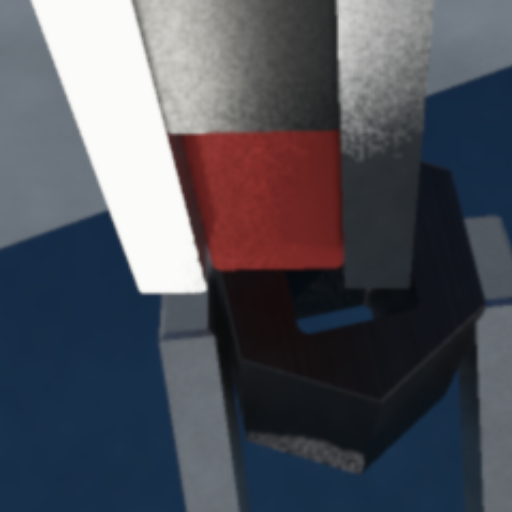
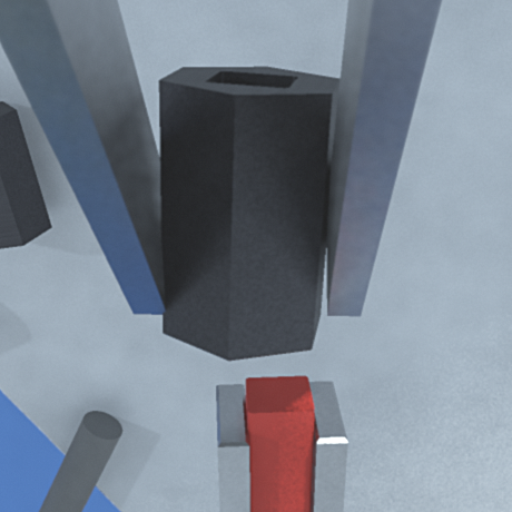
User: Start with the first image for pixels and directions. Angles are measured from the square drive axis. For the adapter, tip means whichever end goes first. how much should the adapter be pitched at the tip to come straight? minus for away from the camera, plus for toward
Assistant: -4.2°
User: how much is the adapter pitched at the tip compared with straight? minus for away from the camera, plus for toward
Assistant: +4.2°
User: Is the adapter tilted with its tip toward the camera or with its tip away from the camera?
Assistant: It's tilted 4.2° with its tip toward the camera.
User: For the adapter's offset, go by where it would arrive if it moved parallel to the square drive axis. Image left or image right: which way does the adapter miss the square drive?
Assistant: Image right
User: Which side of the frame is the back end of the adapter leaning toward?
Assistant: Left
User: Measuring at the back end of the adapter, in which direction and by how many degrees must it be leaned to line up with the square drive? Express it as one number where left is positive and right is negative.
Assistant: -2.5°
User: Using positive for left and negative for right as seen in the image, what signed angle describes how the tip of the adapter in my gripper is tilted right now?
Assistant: -2.5°
